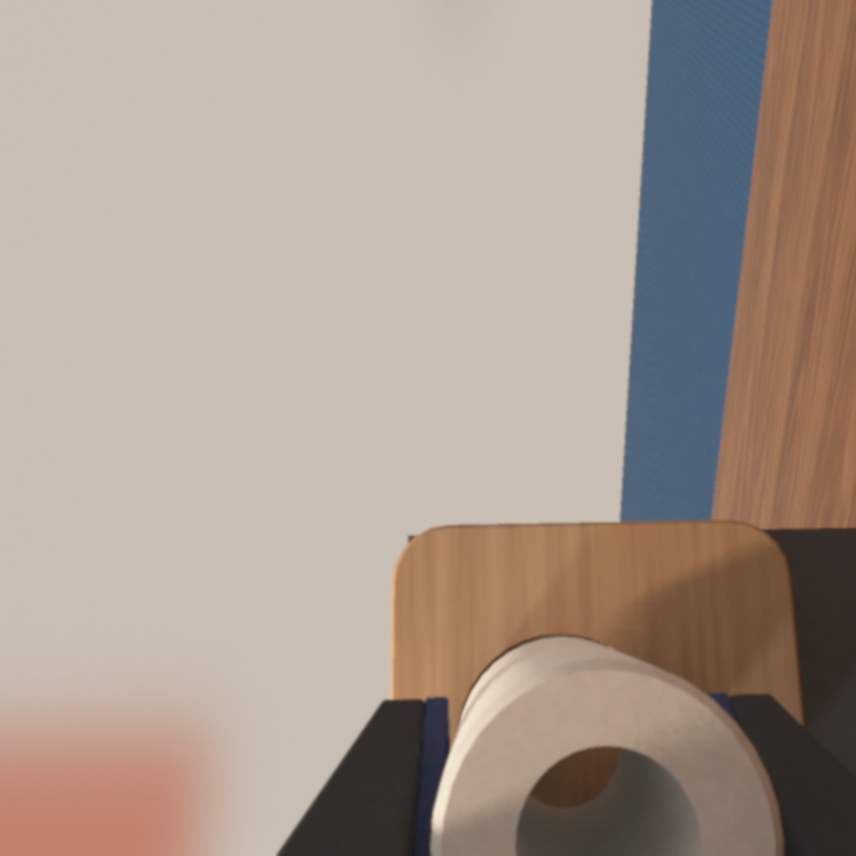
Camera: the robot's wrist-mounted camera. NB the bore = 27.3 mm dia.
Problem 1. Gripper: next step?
It's lined up and straight, so guide it straight in.
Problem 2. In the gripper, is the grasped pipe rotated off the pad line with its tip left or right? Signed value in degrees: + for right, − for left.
0
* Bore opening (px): (561, 742)
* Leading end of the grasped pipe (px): (563, 747)
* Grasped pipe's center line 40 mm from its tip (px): (595, 817)
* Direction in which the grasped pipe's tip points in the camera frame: [-0.01, 0.25, 0.97]
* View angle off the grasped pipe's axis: 9°
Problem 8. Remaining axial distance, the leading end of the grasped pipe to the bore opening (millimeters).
Can't tell exactly from nearly end-on: roughly 0 to 6 mm. A side view would help.
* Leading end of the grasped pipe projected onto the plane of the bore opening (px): (561, 743)
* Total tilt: 0°
